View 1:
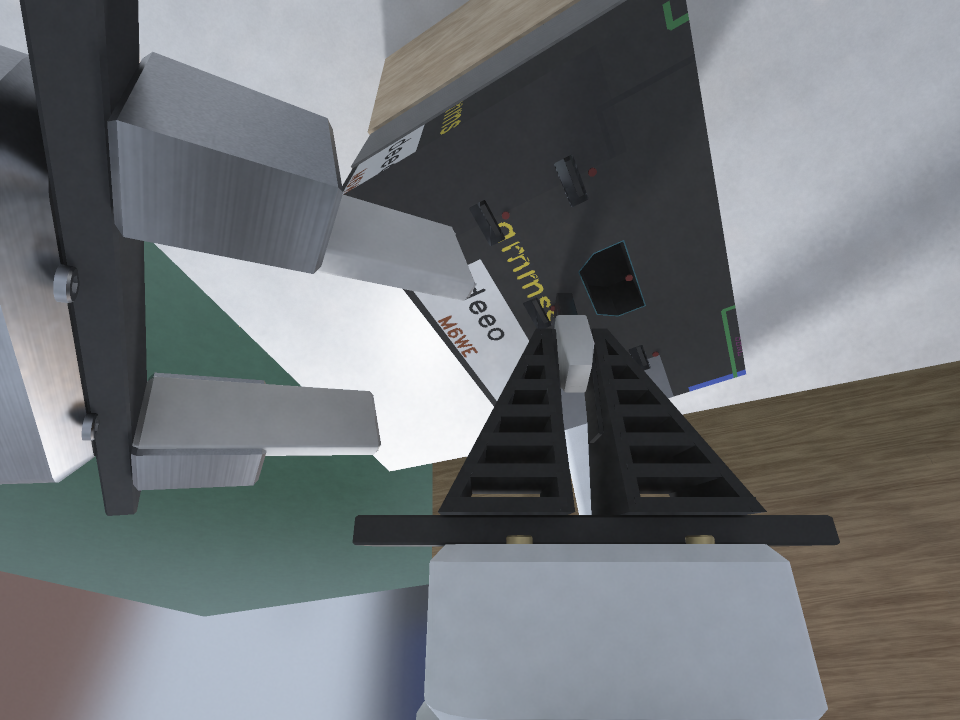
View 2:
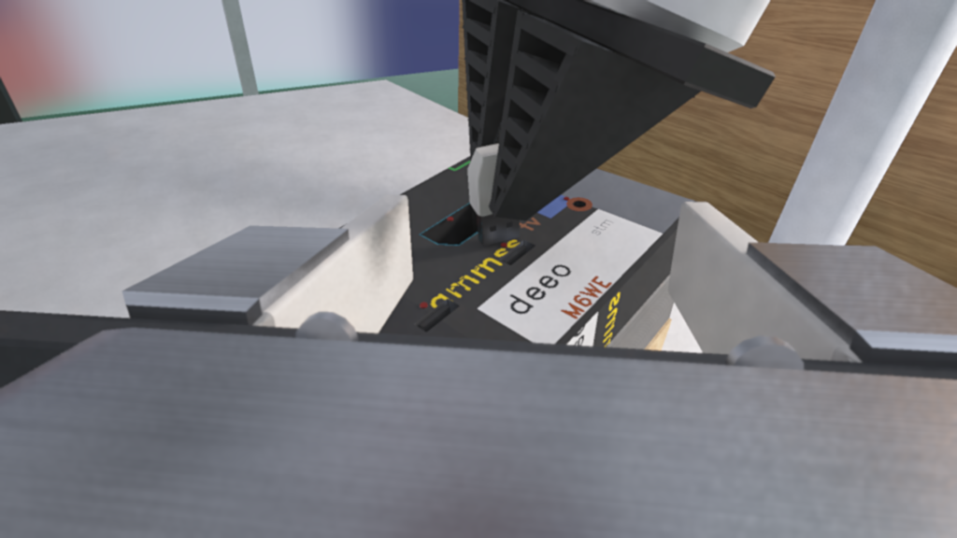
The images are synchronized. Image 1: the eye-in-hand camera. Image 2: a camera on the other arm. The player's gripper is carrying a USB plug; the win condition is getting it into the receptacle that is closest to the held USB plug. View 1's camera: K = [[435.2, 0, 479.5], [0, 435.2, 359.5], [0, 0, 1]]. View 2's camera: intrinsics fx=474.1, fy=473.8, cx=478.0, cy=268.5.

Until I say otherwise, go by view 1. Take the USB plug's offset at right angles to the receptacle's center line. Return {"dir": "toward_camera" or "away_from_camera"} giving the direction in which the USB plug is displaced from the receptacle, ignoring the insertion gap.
{"dir": "toward_camera"}
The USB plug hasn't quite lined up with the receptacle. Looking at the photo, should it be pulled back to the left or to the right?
It should be pulled back to the left.
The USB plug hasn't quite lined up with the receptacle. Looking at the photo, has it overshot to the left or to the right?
It has overshot to the right.
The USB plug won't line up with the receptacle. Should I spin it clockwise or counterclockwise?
Spin it 28° counterclockwise.
